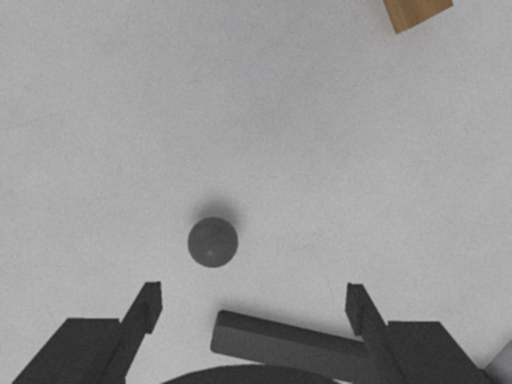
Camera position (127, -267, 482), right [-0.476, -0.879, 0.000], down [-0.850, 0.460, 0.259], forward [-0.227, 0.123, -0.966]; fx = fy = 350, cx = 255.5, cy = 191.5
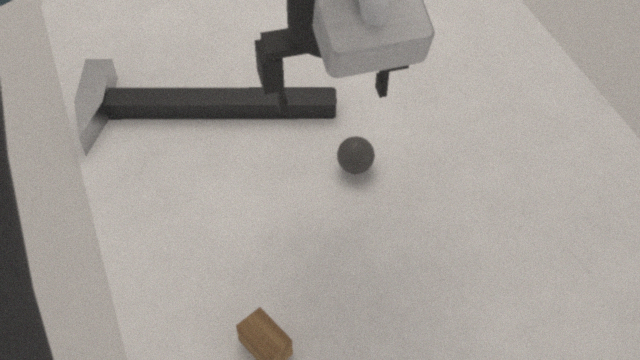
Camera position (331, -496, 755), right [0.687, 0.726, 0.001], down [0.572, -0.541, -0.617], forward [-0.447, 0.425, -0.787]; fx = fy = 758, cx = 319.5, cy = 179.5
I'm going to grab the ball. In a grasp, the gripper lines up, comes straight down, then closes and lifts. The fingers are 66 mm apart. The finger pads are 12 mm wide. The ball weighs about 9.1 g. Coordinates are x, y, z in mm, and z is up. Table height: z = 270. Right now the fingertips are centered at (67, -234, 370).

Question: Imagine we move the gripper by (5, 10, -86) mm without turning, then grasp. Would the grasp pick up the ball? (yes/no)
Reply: no

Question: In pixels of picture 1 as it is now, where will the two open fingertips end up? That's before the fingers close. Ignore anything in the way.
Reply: (180, 217) and (290, 219)
